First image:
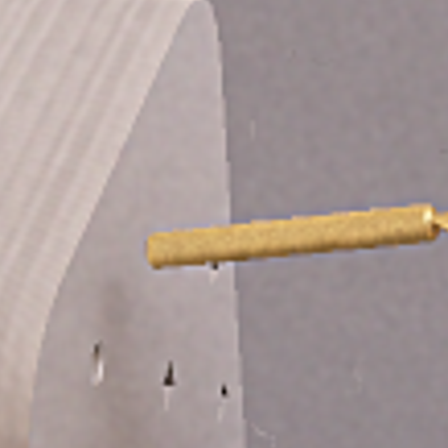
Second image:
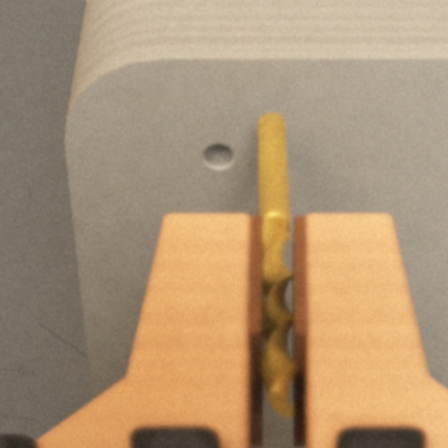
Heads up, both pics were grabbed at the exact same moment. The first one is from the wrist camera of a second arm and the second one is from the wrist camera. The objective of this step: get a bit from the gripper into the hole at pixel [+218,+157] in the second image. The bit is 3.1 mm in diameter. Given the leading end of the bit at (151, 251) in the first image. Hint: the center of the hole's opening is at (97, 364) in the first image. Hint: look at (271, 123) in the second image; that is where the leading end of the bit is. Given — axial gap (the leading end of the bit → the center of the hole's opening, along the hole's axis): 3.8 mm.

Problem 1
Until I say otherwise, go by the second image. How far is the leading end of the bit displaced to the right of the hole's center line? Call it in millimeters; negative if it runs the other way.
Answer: 6
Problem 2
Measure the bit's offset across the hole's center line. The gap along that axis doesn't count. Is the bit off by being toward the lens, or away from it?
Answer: Toward the lens, 8 mm.
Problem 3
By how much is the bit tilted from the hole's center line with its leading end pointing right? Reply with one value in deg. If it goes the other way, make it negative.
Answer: -1
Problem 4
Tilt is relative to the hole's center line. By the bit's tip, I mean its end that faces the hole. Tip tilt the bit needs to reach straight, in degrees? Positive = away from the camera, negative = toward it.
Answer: -14°
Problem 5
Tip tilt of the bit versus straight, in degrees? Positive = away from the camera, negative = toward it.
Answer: +14°
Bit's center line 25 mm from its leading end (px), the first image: (430, 223)
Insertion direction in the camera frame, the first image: [-0.94, -0.11, 0.32]
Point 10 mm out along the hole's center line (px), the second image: (215, 212)
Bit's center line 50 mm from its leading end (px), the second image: (279, 362)
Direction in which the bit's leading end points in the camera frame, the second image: [-0.02, -0.41, 0.91]
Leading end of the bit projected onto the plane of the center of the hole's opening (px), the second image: (271, 103)
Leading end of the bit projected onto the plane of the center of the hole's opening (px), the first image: (110, 246)
